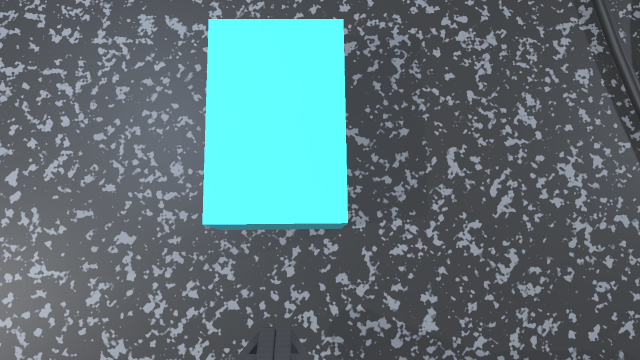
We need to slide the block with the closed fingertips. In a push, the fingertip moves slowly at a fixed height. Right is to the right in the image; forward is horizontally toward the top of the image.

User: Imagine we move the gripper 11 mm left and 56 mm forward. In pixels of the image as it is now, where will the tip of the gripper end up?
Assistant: [246, 164]

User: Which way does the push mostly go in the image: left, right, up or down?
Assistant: up

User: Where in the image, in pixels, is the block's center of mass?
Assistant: [279, 130]

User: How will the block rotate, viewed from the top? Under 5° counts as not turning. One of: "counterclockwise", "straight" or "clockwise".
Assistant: clockwise

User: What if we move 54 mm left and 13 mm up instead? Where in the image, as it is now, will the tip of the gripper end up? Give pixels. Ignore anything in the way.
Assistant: [82, 347]

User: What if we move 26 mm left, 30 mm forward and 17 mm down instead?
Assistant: [208, 243]

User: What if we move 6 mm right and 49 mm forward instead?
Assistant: [297, 186]

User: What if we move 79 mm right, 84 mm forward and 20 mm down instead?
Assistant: [483, 106]
